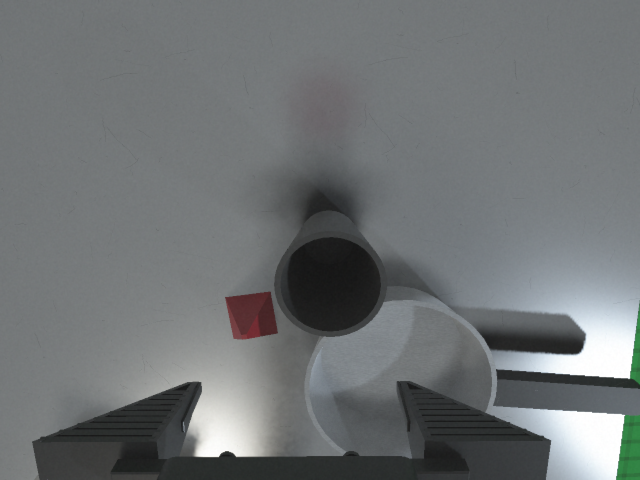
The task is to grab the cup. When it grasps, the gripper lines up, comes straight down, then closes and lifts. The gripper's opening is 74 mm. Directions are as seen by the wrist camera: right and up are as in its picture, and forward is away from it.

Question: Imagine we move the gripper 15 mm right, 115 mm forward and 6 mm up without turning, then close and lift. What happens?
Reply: It slips out as the fingers close.

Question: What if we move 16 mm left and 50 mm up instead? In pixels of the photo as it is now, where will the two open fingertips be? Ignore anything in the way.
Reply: (159, 254) and (353, 252)

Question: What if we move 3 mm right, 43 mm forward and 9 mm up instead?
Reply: (229, 340) and (387, 339)

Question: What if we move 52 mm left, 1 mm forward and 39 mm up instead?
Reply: (66, 283) and (259, 282)

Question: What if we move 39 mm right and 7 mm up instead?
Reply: (304, 368) and (499, 367)

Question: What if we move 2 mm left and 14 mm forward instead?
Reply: (204, 376) and (385, 375)
